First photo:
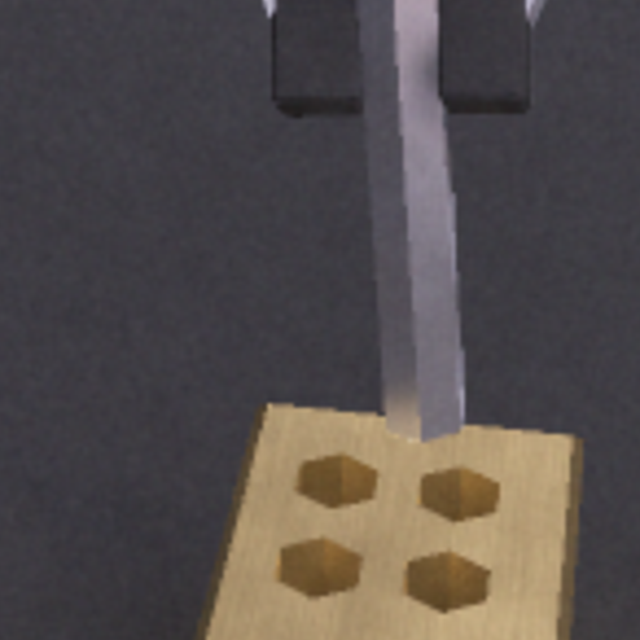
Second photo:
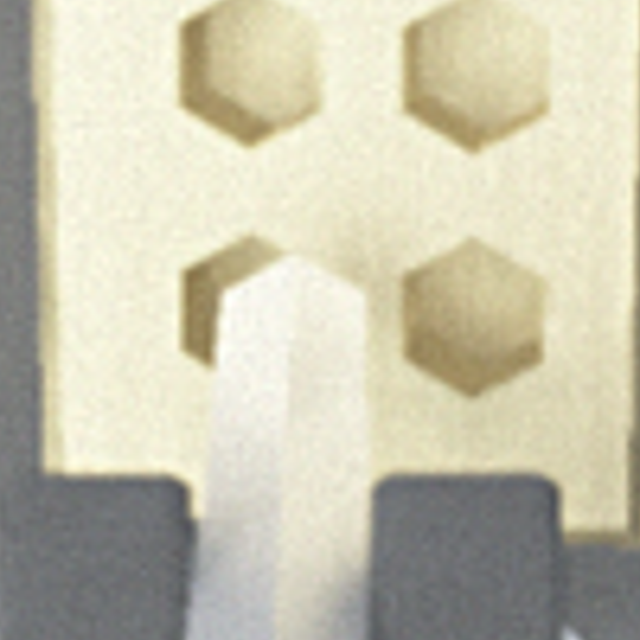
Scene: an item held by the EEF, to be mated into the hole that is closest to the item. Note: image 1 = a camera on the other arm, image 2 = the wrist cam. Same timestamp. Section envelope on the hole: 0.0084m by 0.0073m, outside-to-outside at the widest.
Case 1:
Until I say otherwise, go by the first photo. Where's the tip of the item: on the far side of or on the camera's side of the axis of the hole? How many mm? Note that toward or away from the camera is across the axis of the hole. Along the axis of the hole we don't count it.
0.6 mm to the camera's side
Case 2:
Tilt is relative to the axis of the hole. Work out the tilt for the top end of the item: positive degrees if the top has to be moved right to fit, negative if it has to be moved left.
+7°
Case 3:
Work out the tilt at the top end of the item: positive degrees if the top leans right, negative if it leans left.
-7°
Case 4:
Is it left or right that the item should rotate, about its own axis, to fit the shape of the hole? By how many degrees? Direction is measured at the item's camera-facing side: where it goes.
0°
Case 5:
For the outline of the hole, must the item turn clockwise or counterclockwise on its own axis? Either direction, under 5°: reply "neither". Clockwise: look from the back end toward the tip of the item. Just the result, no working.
neither
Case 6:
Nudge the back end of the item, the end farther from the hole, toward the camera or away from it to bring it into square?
Toward the camera
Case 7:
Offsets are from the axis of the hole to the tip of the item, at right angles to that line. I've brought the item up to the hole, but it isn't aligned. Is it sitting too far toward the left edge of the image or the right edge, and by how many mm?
The left edge, 3.4 mm
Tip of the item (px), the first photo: (425, 425)
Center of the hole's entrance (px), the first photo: (458, 493)
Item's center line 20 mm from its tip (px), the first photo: (413, 217)
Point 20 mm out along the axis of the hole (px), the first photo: (472, 306)
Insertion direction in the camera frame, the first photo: [-0.05, 0.90, 0.43]
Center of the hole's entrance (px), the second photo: (251, 313)
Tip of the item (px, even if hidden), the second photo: (295, 329)
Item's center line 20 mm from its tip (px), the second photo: (288, 480)
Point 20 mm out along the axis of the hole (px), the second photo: (182, 399)
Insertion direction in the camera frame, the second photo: [0.13, -0.28, 0.95]
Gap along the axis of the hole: 7.6 mm
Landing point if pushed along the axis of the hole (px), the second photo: (317, 299)
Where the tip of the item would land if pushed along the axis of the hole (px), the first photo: (421, 495)
